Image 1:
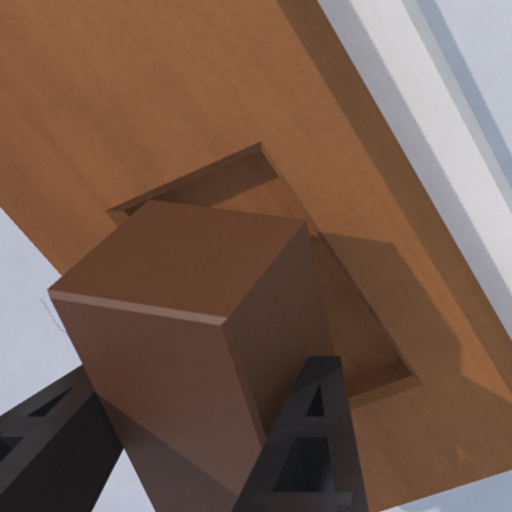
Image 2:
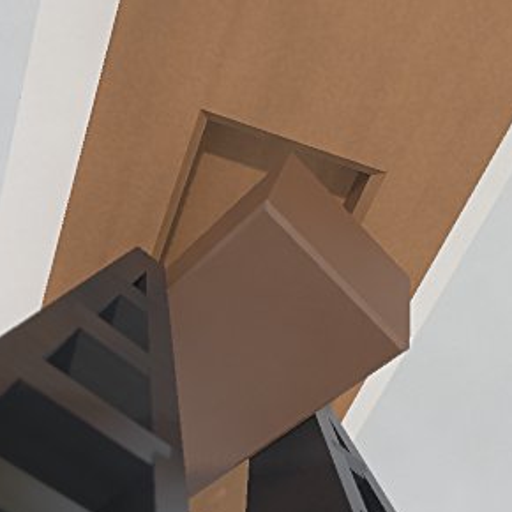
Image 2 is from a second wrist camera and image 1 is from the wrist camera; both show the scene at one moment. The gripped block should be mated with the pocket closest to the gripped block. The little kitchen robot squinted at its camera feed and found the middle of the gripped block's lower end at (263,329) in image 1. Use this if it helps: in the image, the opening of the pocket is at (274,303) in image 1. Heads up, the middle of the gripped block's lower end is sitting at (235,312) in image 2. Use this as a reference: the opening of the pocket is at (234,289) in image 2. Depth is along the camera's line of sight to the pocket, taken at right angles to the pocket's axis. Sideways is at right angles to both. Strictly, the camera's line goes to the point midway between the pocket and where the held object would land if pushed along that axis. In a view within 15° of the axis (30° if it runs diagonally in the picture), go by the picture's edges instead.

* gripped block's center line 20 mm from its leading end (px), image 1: (190,430)
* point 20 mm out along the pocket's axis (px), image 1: (233,387)
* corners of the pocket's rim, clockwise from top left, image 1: (119,215), (257,153), (411,381), (288,424)
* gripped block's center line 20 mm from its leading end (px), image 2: (203,382)
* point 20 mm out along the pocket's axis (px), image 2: (238,363)
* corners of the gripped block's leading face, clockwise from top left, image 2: (91,343), (291,157), (403,275), (190,435)
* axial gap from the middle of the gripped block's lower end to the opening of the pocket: 6.5 mm
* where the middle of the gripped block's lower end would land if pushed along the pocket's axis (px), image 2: (234,290)
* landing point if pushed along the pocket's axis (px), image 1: (275,304)

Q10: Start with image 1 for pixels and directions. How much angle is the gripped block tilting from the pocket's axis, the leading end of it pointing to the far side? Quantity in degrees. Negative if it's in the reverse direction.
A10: -11

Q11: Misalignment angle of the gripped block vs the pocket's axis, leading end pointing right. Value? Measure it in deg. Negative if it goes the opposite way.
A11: 8

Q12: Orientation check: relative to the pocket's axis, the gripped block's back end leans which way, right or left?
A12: left

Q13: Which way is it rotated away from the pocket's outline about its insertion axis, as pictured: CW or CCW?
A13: CW

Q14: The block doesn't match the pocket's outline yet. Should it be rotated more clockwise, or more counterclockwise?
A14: It should be rotated more counterclockwise.
